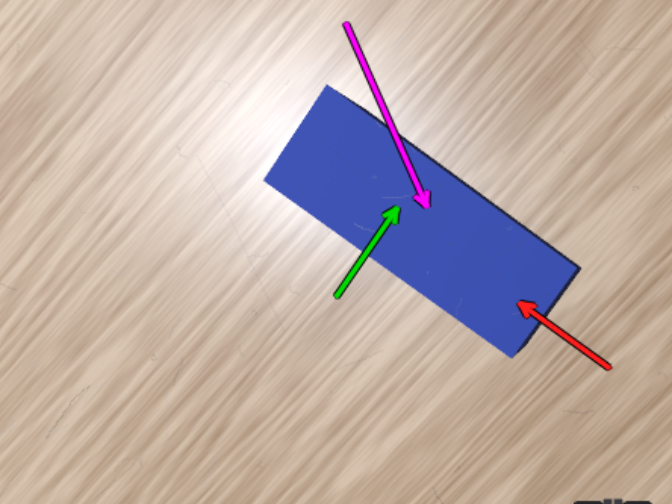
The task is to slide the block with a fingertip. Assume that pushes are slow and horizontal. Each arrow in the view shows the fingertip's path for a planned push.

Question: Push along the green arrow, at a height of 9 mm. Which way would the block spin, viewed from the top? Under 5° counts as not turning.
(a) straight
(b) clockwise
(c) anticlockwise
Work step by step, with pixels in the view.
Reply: The push goes from [336, 295] to [396, 208].
In the view, it goes mostly up.
The center of mass is at [435, 227]. Projected to the push's height, it's at [439, 228].
The push's line passes left of the center of mass.
Pushing up, left of the center of mass, turns it clockwise.
Answer: b
